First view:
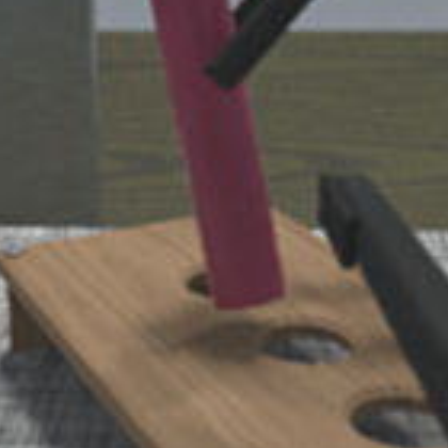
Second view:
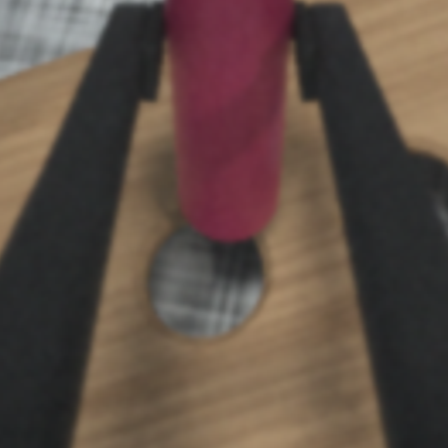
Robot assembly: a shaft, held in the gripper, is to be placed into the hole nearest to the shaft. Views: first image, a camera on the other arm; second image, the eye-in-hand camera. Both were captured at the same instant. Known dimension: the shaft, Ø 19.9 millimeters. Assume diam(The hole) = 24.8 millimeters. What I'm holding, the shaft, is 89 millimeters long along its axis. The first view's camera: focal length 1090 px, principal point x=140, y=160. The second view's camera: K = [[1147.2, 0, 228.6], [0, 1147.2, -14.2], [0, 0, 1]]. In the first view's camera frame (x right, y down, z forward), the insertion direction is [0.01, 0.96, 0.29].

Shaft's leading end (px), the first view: x=250, y=297
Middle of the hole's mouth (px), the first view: x=304, y=338
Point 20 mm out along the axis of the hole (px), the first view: x=307, y=267
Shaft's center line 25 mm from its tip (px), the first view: x=231, y=206
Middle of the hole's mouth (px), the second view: x=201, y=272
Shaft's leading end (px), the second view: x=229, y=194
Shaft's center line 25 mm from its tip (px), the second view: x=229, y=130
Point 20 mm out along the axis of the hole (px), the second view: x=178, y=247
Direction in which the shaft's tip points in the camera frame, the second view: [0.00, 0.60, 0.80]
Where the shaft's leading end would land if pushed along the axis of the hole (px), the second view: x=237, y=207
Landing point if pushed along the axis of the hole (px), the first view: x=249, y=329

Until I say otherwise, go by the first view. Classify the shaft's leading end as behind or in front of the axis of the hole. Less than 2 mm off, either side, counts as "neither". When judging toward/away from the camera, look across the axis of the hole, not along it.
Behind

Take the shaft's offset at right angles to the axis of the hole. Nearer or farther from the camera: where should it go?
nearer

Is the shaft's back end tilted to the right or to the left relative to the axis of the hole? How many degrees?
12° left

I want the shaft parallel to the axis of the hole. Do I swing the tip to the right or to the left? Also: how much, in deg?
12° left

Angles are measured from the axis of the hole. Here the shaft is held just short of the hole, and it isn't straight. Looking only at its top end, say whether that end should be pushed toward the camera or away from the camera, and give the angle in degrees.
Toward the camera, 8°

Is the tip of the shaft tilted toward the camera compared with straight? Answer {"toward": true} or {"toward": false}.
{"toward": true}

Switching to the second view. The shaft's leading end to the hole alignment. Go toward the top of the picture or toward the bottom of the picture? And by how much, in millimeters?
13 mm down
